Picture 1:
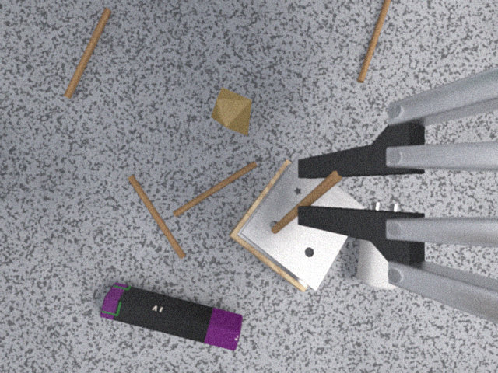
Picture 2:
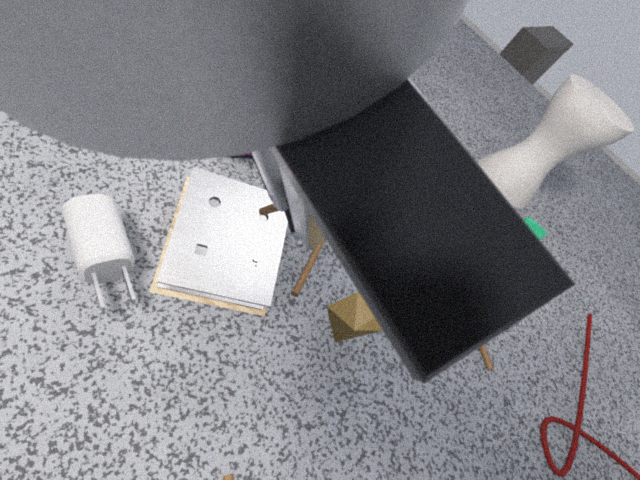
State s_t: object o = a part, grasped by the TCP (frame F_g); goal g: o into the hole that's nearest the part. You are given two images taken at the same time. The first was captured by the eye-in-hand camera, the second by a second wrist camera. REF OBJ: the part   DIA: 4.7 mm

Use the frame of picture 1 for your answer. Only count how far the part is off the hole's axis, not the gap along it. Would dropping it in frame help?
No
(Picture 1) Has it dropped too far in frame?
Yes
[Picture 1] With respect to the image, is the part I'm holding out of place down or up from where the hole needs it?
down
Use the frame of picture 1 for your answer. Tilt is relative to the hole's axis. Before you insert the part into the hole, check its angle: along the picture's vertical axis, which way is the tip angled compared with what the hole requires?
Down
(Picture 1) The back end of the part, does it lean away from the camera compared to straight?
Yes
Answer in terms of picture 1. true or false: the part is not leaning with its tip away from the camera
true
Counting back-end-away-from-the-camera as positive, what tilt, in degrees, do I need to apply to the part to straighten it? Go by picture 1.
-9 degrees
